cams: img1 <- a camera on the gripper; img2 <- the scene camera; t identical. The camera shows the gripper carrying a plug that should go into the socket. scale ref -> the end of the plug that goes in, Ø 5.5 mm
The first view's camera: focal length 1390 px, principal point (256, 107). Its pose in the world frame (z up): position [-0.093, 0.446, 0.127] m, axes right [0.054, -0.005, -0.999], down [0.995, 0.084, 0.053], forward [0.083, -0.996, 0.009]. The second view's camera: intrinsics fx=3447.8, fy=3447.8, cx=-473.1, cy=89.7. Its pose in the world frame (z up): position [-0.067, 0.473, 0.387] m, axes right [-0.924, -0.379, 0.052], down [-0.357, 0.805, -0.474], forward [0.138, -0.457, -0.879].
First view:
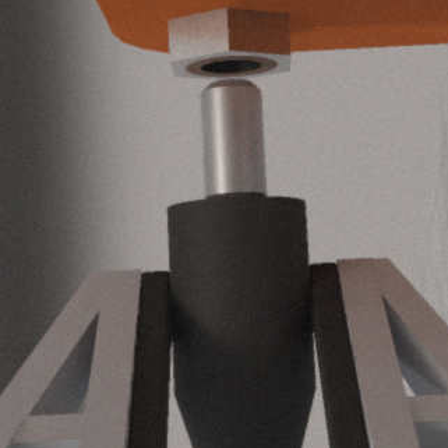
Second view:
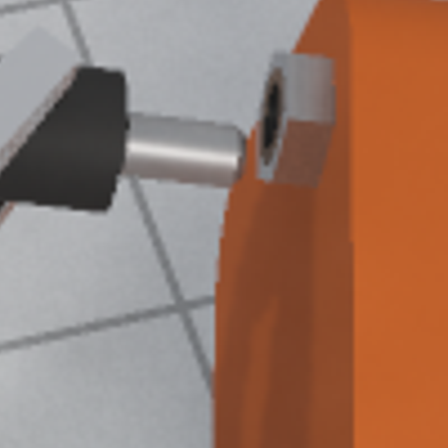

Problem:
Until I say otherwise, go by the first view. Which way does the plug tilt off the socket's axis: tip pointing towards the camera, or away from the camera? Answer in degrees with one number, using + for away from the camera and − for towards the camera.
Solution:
0

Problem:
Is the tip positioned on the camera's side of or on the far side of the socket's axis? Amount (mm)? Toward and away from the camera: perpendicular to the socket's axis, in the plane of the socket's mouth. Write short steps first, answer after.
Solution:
The first view: tip at (230, 83), socket at (231, 66)
The second view: tip at (241, 157), socket at (272, 116)
Let g be the gap along the axis, d the offset away from the first view's camera, and s the offset to the right in the first view
s ≈ -0.2 mm
In the first view it looks 1.5 mm out along the axis: 0.97 g + 0.22 d = 1.5
In the second view it looks 3.8 mm across the axis (down is positive): -0.88 d + 0.47 s = 3.8
Solving: g = 2.6 mm, d = -4.4 mm
Final answer: 4.4 mm to the camera's side

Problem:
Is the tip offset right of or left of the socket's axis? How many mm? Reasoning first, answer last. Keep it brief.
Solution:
Tip at (230, 83), socket at (231, 66)
Gap along the axis ≈ 2.6 mm
Pushed straight in, it lands at (229, 55)
Its miss has a component of 1.8 px left
Scale that way ≈ 10.92 px/mm
Offset = 1.8 / 10.92 = 0.2 mm
Final answer: 0.2 mm left

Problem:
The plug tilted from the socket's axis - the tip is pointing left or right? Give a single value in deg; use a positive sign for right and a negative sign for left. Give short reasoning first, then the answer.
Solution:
Tip at (230, 83)
30 mm back along its center line: (247, 426)
If it were straight, that would be at (247, 426)
The difference has a component of 0.0 px left
At about 11.71 px/mm, that's 0.0 / 11.71 = 0.0 mm
Its rear end leans asin(0.0 / 30) = 0° that way
Final answer: 0
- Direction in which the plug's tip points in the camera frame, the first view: [-0.05, -0.98, 0.19]
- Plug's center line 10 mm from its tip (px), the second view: (124, 143)
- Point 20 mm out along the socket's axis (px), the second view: (39, 87)
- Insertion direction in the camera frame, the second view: [0.99, 0.12, -0.01]
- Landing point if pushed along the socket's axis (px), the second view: (271, 161)

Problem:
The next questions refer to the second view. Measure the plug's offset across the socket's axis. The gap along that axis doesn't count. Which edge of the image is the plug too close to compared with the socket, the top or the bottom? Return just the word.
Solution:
bottom

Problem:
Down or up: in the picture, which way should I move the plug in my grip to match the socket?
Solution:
up
